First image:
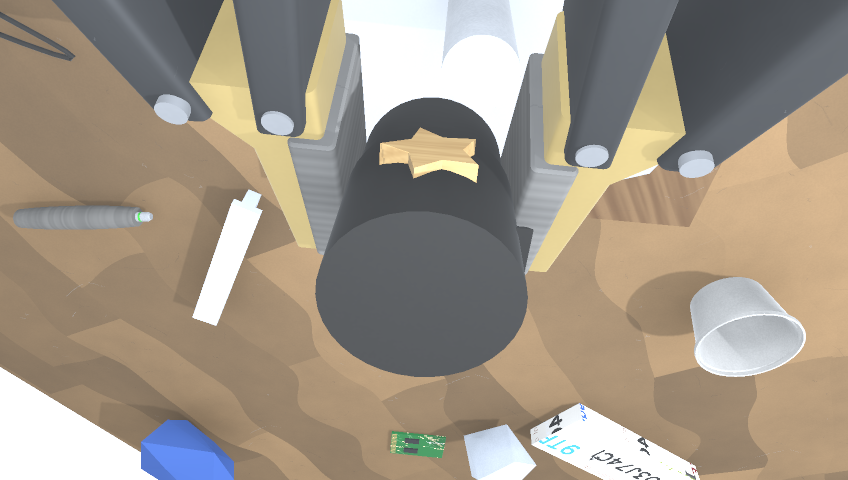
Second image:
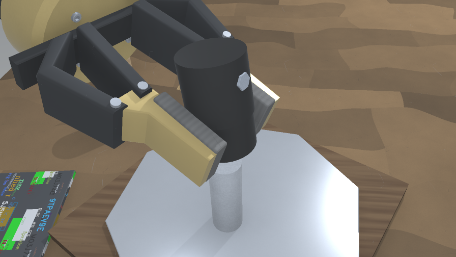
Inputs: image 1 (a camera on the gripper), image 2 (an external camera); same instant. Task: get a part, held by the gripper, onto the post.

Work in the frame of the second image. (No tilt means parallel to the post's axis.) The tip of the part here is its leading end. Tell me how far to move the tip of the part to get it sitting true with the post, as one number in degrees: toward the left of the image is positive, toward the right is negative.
6°

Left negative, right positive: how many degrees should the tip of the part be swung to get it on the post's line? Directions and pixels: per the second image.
-6°

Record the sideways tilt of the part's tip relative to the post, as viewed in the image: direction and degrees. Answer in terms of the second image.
Right, 6°

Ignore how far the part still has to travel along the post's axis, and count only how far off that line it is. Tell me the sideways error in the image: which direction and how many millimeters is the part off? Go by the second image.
Right, 1.4 mm

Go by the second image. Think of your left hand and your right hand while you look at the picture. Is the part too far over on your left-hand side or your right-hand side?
It's too far over on the right-hand side.

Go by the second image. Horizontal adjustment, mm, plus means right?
-1.4 mm

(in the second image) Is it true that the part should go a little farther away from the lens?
Yes

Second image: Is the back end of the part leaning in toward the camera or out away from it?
away

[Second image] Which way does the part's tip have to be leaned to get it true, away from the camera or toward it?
Away

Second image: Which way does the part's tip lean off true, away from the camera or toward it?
Toward
